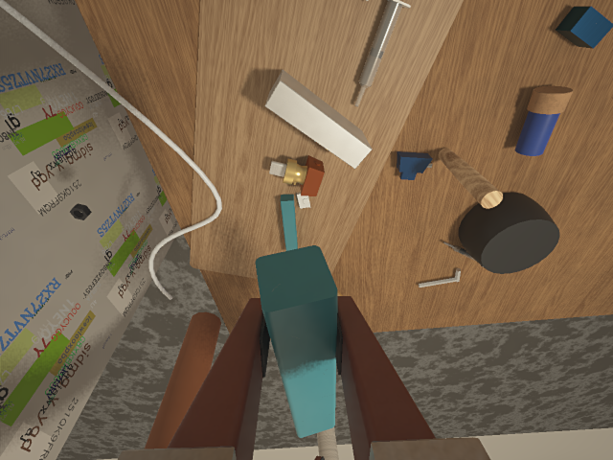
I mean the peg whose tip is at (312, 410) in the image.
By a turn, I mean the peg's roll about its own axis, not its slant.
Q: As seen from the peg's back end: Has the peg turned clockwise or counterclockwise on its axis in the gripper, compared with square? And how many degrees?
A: 12° counterclockwise

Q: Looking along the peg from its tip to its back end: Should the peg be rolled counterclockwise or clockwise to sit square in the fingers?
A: Counterclockwise
